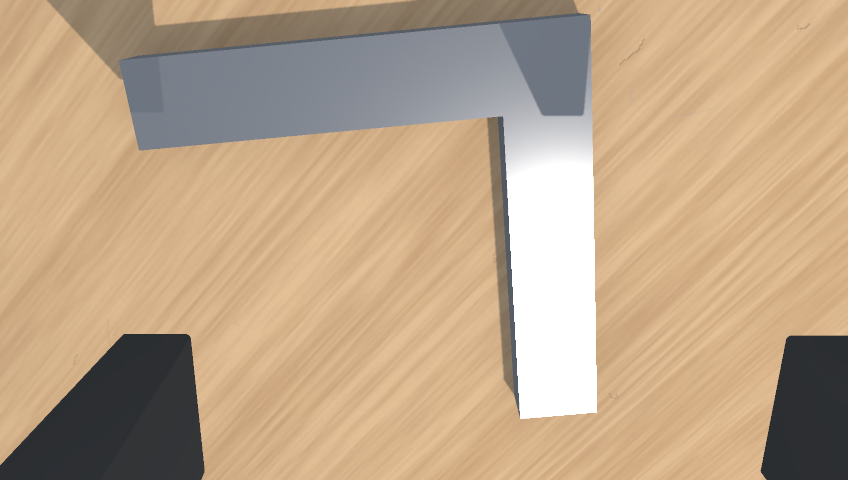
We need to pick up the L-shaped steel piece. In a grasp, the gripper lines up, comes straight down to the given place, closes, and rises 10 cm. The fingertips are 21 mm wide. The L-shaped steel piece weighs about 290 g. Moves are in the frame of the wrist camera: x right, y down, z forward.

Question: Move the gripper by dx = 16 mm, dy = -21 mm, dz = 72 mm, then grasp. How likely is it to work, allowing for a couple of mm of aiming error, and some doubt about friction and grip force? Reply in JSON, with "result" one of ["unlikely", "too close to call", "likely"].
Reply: {"result": "too close to call"}

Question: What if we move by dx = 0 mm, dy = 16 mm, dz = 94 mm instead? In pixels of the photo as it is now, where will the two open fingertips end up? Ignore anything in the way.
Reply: (312, 386) and (598, 386)

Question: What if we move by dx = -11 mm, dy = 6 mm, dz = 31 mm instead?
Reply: (191, 402) and (623, 403)

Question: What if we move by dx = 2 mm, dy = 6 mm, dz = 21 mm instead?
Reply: (252, 415) and (723, 415)
